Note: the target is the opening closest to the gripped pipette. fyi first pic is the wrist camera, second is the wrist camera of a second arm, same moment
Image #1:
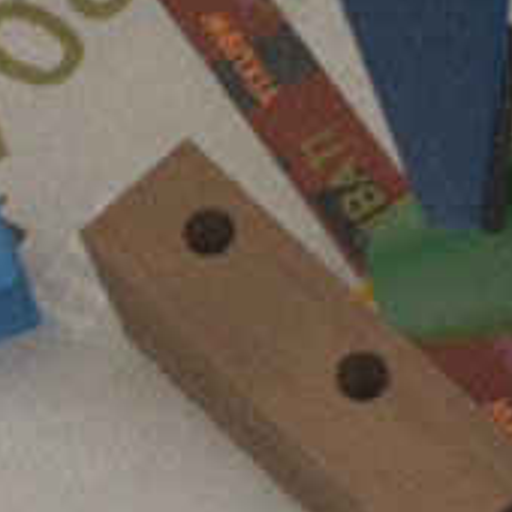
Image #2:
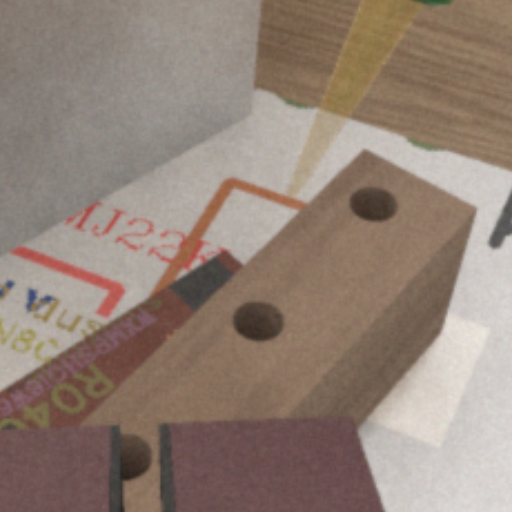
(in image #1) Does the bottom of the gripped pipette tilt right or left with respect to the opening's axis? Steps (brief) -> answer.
Bottom at (357, 295)
50 mm back along its center line: (456, 260)
If it were straight, that would be at (342, 67)
The difference has a component of 102.5 px right
At about 8.85 px/mm, that's 102.5 / 8.85 = 11.6 mm
Its tail end leans asin(11.6 / 50) = 13° that way, so its bottom points left
Answer: left
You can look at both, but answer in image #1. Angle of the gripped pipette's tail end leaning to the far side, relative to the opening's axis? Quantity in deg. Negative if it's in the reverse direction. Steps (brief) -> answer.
Bottom at (357, 295)
50 mm back along its center line: (456, 260)
If it were straight, that would be at (342, 67)
The difference has a component of 166.4 px to the near side
At about 7.93 px/mm, that's 166.4 / 7.93 = 21.0 mm
Its tail end leans asin(21.0 / 50) = 25° that way, so its bottom points to the far side
Answer: -25
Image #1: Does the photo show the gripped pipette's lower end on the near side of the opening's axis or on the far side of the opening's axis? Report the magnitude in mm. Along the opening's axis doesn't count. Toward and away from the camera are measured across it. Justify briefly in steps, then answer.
Image #1: bottom at (357, 295), opening at (362, 376)
Image #2: bottom at (291, 194), opening at (258, 321)
Let g be the gap along the axis, d the offset away from image #1's camera, and s the offset to the right in image #1
s ≈ -0.1 mm
In image #1 it looks 12.0 mm out along the axis: 0.43 g + 0.9 d = 12.0
In image #2 it looks 22.8 mm out along the axis: 0.64 g - 0.23 d + 0.74 s = 22.8
Solving: g = 34.6 mm, d = -3.2 mm
Answer: 3.2 mm to the near side
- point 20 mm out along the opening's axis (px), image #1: (359, 322)
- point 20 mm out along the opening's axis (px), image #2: (266, 252)
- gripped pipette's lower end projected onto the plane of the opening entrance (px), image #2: (274, 319)
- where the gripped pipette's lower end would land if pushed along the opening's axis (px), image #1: (363, 392)
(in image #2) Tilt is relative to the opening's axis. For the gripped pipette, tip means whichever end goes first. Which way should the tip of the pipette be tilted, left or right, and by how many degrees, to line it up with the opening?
Right, 19 degrees
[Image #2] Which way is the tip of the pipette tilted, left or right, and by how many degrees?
Left, 19 degrees
